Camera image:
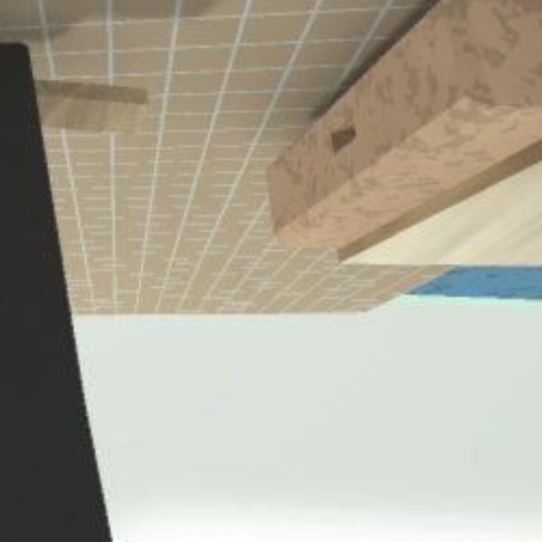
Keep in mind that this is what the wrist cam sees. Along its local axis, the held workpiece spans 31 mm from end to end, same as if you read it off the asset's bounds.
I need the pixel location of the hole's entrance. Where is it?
(342, 135)

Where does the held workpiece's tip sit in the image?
(141, 112)

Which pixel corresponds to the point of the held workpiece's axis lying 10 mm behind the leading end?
(80, 106)

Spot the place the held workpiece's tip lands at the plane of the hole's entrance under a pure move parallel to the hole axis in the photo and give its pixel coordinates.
(338, 114)

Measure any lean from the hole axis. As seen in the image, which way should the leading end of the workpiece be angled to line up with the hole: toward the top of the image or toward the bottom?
top

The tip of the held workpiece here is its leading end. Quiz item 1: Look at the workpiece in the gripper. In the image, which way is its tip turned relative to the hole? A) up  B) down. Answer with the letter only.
B

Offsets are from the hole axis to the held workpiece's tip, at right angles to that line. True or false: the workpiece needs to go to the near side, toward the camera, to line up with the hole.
True

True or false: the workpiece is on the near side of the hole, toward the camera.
False

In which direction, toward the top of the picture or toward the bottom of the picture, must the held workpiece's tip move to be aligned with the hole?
Down

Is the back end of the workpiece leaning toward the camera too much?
Yes

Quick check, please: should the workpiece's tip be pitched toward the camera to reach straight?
Yes

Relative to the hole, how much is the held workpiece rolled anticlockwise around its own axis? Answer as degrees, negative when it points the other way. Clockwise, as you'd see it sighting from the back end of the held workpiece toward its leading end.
15
